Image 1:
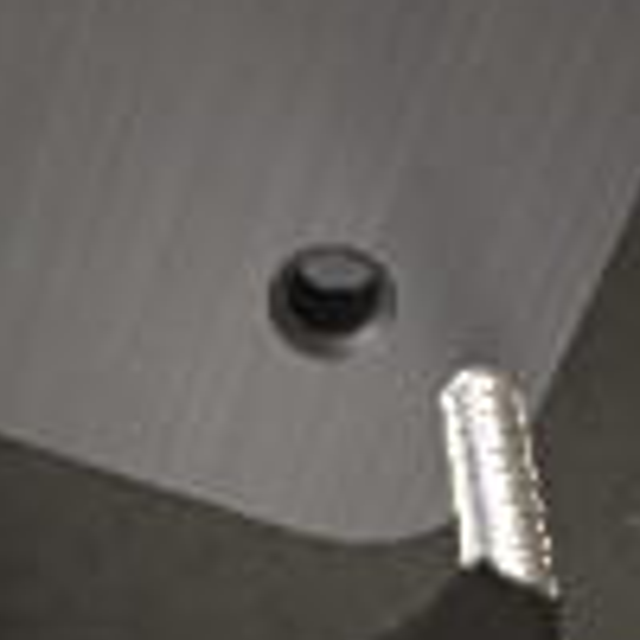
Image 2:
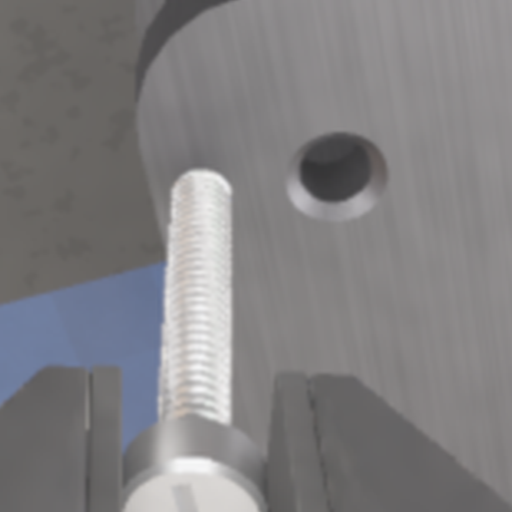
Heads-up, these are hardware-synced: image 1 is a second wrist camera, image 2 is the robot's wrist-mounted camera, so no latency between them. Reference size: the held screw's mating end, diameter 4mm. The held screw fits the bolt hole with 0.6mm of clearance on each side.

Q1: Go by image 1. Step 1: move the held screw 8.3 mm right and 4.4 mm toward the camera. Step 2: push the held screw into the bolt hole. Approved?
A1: No. That move goes the wrong way. Swing the held screw's back end 4° left, pivoting on its leading end. Shift the held screw 8.3 mm left and 4.4 mm toward the camera. Then slide it straight in.
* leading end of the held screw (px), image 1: [482, 396]
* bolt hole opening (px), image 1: [332, 303]
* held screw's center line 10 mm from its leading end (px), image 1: [498, 499]
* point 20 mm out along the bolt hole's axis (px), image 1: [304, 513]
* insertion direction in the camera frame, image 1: [0.01, -0.47, 0.88]
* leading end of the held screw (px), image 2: [201, 193]
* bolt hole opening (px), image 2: [336, 177]
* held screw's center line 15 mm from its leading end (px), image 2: [197, 325]
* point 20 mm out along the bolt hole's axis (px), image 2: [382, 349]
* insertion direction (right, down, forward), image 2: [0.00, -0.46, 0.89]
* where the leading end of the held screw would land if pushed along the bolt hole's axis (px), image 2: [200, 183]
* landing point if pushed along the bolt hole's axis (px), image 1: [481, 382]

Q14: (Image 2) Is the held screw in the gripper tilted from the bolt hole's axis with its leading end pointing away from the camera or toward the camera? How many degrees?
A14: 1° toward
